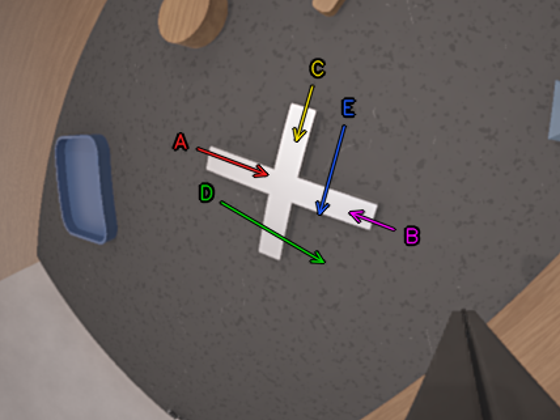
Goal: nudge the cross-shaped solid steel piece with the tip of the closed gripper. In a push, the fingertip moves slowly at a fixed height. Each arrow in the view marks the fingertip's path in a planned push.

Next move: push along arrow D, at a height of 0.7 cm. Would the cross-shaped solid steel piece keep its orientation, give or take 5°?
No.
